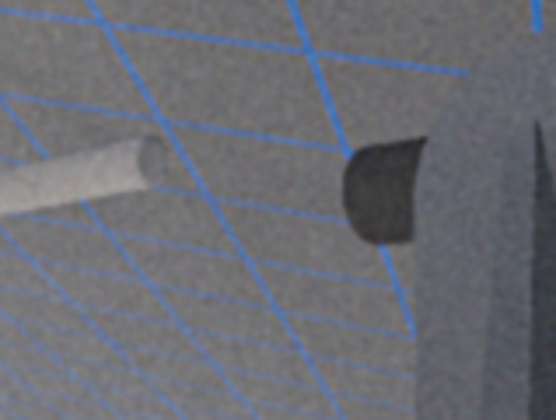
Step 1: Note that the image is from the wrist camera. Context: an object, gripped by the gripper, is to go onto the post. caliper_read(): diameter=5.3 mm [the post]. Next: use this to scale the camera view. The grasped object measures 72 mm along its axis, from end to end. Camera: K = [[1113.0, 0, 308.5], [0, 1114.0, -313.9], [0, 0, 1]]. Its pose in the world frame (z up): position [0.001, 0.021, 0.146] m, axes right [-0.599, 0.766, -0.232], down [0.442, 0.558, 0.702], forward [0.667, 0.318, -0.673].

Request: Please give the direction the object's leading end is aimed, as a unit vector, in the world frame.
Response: [0.99, -0.12, 0.00]

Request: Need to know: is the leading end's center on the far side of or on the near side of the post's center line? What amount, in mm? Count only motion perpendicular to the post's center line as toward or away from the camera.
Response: 8.6 mm to the far side

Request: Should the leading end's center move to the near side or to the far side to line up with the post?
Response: Near side

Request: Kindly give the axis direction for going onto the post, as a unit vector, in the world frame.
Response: [1.00, -0.09, 0.00]

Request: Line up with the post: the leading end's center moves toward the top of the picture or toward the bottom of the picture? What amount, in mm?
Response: 7.1 mm up

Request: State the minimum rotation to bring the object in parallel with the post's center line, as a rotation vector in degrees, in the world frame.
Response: [0, 0, 2]

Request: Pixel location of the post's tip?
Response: [152, 160]

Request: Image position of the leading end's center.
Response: [372, 195]

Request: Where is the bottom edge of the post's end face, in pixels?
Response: [154, 180]

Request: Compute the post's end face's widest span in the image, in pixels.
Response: 40

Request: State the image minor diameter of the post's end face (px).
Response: 31

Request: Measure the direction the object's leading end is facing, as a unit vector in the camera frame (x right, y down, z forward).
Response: [-0.69, 0.37, 0.62]

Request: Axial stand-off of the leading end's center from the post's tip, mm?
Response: 25.4 mm

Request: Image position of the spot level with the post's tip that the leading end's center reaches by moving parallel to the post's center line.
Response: [219, 217]
